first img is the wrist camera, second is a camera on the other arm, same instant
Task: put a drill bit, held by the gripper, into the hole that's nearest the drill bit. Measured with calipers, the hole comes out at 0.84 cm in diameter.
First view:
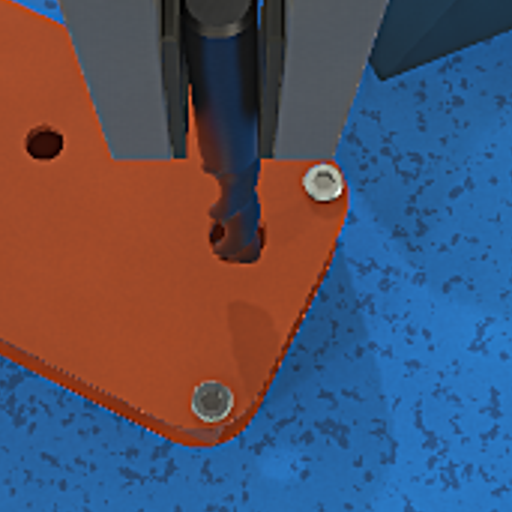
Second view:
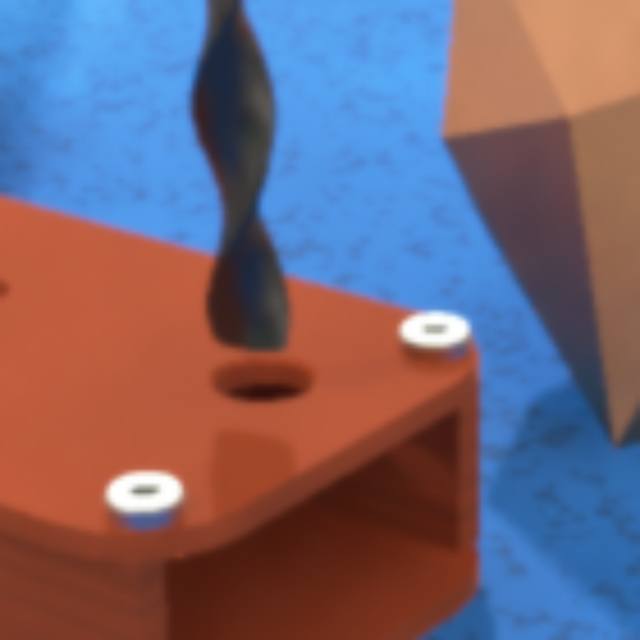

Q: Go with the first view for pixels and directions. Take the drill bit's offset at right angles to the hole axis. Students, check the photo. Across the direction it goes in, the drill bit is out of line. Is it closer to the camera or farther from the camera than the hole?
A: Closer
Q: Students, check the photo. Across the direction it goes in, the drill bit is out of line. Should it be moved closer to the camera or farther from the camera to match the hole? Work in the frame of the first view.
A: Farther
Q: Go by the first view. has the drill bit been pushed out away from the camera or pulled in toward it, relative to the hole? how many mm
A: pulled in toward the camera, 3.9 mm
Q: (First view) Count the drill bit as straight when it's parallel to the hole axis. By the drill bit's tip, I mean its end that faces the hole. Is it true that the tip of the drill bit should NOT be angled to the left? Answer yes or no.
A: no
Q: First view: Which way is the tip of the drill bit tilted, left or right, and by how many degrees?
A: Right, 1.8 degrees
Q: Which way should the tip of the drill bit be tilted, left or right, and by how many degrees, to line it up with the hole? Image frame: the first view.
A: Left, 1.8 degrees
